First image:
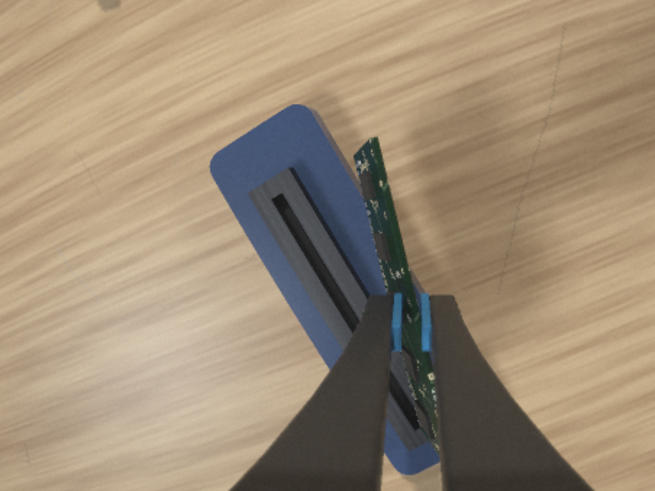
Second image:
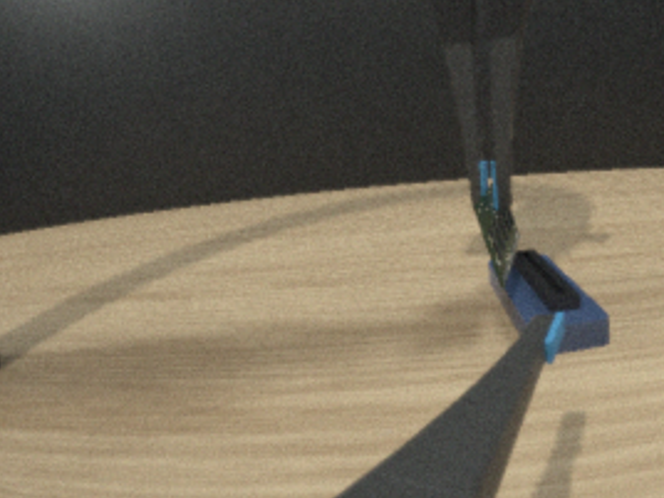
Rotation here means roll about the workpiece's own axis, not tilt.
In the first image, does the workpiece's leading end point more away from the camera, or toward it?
Away
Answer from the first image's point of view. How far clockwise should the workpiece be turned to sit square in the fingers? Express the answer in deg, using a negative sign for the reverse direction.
+14
